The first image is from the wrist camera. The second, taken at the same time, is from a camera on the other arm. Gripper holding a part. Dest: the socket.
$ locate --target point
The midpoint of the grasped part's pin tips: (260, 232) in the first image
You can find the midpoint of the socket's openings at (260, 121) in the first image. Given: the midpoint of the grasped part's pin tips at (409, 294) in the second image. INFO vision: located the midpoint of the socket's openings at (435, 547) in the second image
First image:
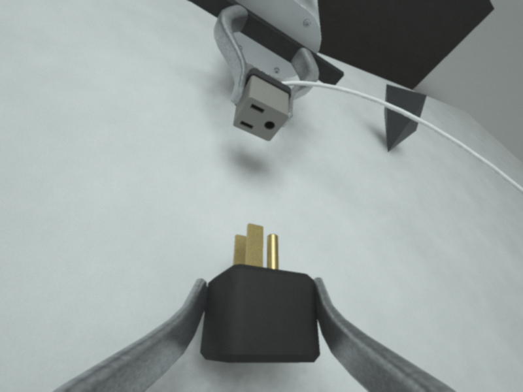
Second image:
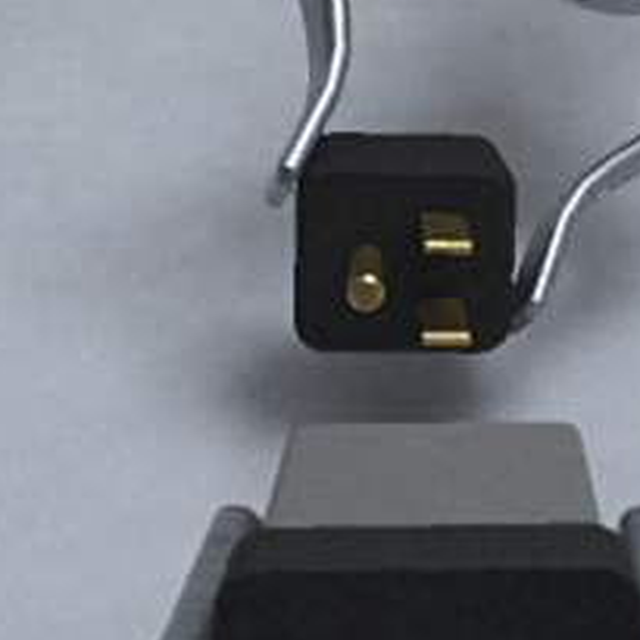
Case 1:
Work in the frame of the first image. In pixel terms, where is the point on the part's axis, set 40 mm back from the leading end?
(257, 344)
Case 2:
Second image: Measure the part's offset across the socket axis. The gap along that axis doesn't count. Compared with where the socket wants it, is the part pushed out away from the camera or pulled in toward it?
Pushed out
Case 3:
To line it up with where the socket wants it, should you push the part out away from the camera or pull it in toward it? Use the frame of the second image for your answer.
Pull in
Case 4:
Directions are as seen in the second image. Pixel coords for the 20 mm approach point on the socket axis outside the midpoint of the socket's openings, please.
(438, 440)
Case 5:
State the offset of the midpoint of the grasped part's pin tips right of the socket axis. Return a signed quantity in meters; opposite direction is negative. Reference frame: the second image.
-0.0044
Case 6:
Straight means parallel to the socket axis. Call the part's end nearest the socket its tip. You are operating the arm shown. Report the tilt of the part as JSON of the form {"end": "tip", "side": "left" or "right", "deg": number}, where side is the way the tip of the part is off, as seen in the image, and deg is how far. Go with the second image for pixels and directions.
{"end": "tip", "side": "right", "deg": 4}
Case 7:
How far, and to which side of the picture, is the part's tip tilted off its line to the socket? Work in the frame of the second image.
4° to the right
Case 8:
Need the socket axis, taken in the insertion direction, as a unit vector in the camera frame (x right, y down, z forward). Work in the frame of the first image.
[0.05, -0.83, 0.56]
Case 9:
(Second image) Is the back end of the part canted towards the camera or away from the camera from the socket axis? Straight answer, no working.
Away
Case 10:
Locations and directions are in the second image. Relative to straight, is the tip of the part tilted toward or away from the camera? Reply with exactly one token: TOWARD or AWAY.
TOWARD
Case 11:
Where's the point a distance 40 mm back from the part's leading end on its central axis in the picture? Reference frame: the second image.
(402, 225)
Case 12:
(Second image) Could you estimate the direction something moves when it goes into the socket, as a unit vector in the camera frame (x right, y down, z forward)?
[0.02, 0.16, -0.99]
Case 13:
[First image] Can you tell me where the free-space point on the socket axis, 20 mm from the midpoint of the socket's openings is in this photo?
(258, 147)
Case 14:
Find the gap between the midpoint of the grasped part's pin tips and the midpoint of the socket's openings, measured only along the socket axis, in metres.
0.0657 m
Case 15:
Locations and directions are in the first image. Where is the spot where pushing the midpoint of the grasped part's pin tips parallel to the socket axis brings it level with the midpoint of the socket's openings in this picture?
(266, 125)
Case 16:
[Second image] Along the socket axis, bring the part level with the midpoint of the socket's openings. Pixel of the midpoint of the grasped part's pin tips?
(382, 554)
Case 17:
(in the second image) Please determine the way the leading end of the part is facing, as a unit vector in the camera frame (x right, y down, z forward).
[0.09, 0.12, -0.99]
